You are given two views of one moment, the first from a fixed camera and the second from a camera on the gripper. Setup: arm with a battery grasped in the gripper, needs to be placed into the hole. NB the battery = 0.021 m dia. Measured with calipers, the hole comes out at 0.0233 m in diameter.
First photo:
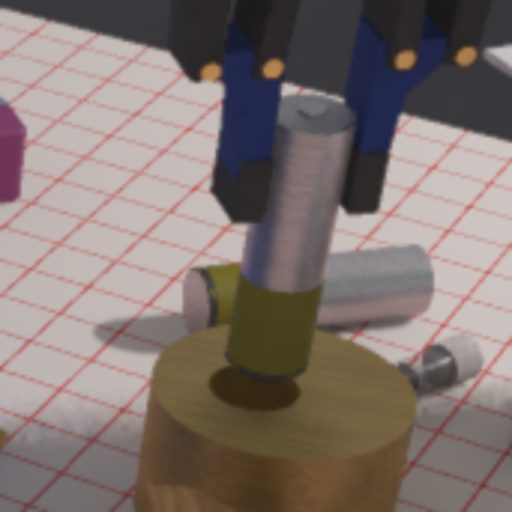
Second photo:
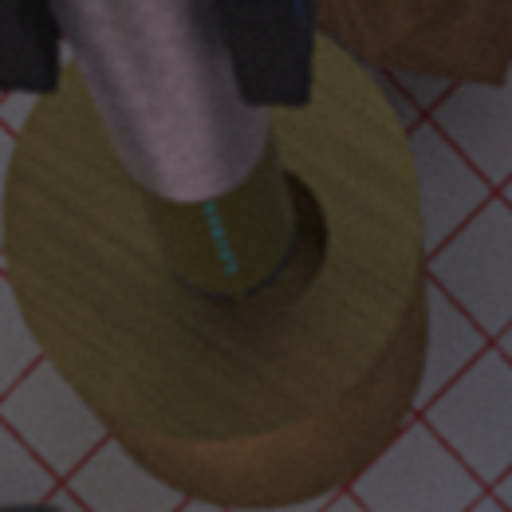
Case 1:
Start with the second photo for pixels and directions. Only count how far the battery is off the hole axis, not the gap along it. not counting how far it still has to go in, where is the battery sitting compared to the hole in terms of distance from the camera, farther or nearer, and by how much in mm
nearer, 1.0 mm
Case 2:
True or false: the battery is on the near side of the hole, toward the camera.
True
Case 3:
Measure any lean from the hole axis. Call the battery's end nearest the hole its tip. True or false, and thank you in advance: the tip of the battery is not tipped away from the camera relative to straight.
True
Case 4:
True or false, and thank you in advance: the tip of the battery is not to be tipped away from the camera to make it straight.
False
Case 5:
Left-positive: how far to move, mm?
-3.8 mm
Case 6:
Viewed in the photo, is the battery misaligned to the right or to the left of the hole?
Left
